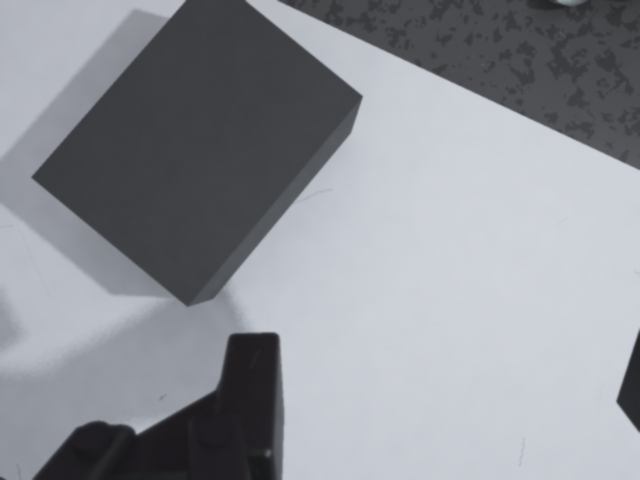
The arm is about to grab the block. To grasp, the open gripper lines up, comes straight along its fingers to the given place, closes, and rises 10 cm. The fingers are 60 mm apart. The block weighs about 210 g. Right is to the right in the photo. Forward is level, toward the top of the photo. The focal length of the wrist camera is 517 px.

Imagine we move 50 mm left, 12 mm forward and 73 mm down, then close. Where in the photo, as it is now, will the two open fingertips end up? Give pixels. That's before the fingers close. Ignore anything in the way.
(132, 288) and (325, 282)

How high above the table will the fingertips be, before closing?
40 mm

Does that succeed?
No.

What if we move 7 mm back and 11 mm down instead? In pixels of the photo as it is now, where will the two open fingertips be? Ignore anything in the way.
(285, 402) and (592, 390)

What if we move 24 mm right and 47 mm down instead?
(380, 338) and (604, 330)

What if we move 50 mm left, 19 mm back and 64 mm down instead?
(121, 396) and (327, 388)

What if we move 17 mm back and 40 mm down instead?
(289, 413) and (529, 404)

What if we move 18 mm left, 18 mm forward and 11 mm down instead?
(192, 268) and (499, 258)

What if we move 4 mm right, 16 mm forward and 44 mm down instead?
(306, 279) and (535, 271)
